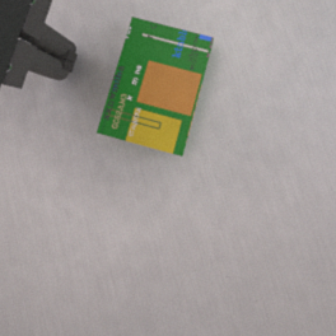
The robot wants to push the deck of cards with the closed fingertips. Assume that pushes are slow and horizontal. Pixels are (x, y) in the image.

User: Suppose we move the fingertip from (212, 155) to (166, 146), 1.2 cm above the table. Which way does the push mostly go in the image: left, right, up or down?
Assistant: left

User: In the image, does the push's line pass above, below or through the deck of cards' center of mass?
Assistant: Below it

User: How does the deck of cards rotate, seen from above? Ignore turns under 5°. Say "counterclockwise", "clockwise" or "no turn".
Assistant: clockwise
